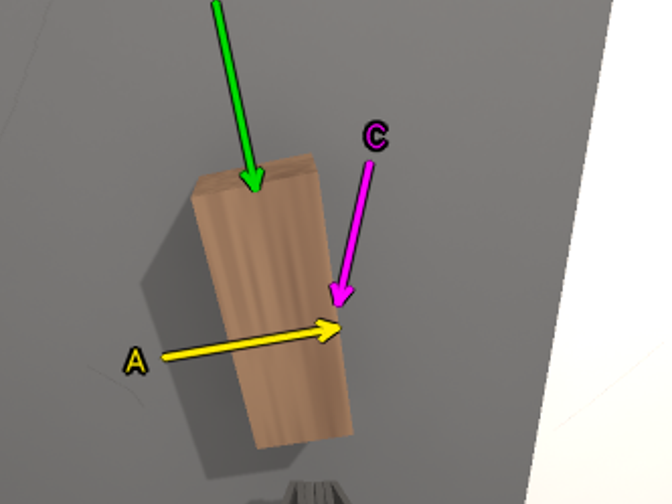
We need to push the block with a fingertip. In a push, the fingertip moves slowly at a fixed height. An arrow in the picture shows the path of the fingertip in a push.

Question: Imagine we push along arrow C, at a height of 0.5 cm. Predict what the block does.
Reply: It slides along with almost no turn.
